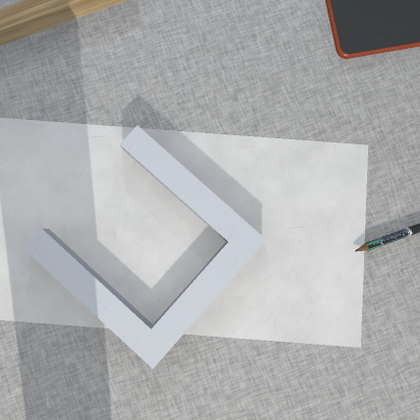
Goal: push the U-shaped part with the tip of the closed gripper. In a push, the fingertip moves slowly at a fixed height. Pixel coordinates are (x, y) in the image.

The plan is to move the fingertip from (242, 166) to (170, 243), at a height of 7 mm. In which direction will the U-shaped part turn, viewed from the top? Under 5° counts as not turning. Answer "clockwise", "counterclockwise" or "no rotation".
no rotation
